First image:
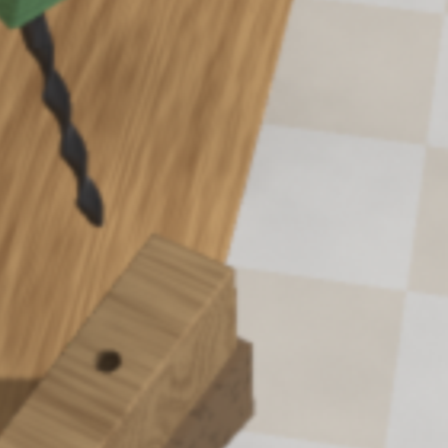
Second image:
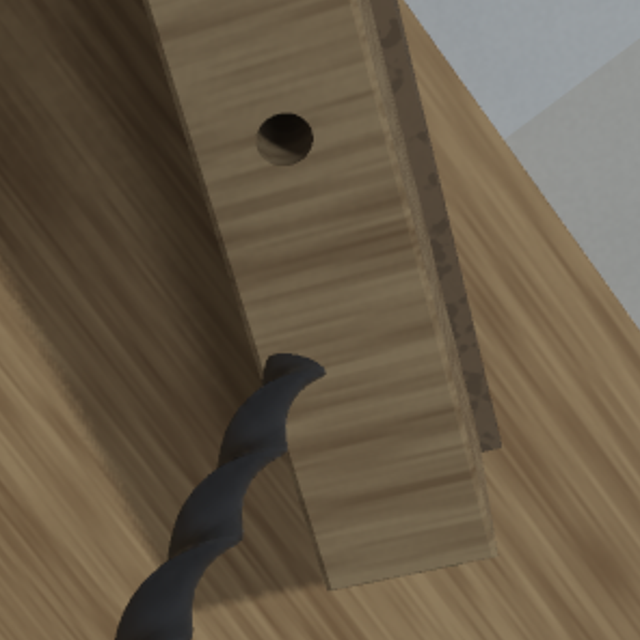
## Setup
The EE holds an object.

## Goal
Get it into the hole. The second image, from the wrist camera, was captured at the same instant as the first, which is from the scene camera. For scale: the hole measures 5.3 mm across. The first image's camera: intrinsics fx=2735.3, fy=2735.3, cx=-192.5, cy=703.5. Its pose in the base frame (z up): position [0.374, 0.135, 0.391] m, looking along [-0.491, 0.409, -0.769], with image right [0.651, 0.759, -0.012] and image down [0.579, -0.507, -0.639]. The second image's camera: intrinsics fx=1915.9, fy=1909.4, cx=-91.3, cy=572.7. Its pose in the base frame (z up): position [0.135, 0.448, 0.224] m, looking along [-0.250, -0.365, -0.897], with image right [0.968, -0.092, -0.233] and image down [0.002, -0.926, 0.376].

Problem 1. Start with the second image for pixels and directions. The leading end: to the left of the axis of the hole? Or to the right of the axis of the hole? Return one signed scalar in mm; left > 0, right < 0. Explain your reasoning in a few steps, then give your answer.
Leading end at [296, 366], hole at [284, 139]
Gap along the axis ≈ 42.5 mm
Pushed straight in, it lands at [293, 146]
Its miss has a component of 8.8 px right
Scale that way ≈ 10.95 px/mm
Offset = 8.8 / 10.95 = 0.8 mm
Answer: -0.8
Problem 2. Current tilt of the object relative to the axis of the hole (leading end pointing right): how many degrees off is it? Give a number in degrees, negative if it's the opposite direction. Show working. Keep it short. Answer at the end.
Leading end at [296, 366]
30 mm back along its center line: [176, 590]
If it were straight, that would be at [298, 597]
The difference has a component of 123.2 px left
At about 15.98 px/mm, that's 123.2 / 15.98 = 7.7 mm
Its tail end leans asin(7.7 / 30) = 15° that way, so its leading end points right
Answer: 15
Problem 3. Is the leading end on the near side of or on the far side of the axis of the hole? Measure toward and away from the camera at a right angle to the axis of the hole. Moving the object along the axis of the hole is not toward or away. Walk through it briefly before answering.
The second image: leading end at [296, 366], hole at [284, 139]
The first image: leading end at [94, 220], hole at [107, 361]
Let g be the gap along the axis, d the offset away from the second image's camera, and s the offset to the right in the second image
s ≈ 0.8 mm
In the second image it looks 16.8 mm out along the axis: 0.38 g + 0.93 d - 0.01 s = 16.8
In the first image it looks 24.1 mm out along the axis: 0.59 g - 0.51 d - 0.63 s = 24.1
Solving: g = 42.4 mm, d = 0.8 mm
Answer: far side
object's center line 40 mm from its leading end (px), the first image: [36, 35]
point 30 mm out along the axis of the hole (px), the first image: [98, 260]
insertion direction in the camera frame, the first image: [0.15, 0.48, 0.86]
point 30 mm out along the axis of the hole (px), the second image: [284, 284]
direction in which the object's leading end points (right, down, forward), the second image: [0.40, -0.56, 0.72]
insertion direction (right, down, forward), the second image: [0.16, -0.57, 0.81]
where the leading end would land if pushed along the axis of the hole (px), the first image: [107, 365]
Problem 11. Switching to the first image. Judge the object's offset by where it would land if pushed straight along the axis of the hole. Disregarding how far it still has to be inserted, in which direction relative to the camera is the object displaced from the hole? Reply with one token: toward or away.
toward
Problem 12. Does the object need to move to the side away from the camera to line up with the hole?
Yes
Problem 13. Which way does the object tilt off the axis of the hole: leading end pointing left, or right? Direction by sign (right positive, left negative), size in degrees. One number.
10
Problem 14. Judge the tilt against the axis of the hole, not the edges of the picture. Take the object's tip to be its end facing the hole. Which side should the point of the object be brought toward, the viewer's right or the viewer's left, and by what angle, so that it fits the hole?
The viewer's left, 10°
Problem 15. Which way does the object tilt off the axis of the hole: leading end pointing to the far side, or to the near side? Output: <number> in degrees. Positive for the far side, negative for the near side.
-11
